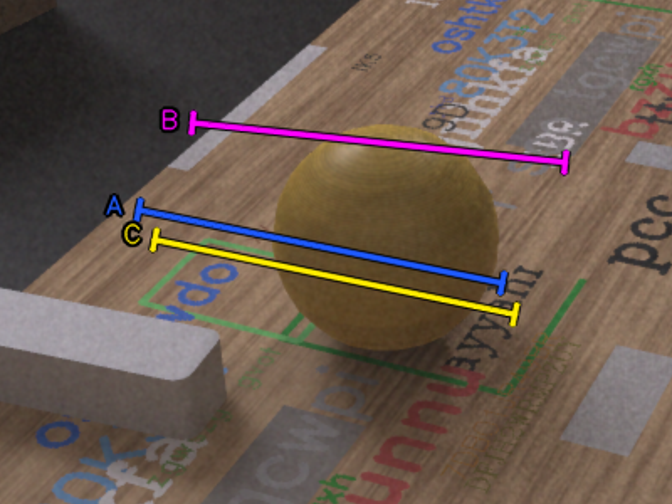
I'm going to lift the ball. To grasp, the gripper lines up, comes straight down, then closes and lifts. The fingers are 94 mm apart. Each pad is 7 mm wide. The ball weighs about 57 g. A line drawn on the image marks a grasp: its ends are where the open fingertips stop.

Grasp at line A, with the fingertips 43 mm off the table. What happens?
The fingers miss it, and close on air.
